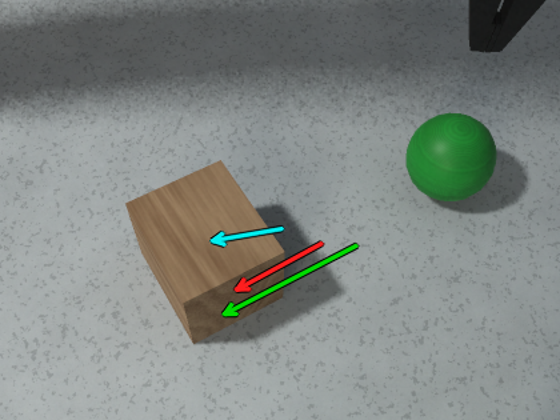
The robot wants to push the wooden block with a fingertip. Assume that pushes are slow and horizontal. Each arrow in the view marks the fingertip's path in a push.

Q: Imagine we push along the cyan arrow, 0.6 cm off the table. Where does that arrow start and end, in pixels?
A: From (281, 228) to (212, 240)

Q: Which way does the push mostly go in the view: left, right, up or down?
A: left

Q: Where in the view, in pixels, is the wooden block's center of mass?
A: (207, 252)

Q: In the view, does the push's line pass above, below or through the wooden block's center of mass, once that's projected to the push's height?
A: Above it

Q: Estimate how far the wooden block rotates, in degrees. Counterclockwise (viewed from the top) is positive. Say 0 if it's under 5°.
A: 37
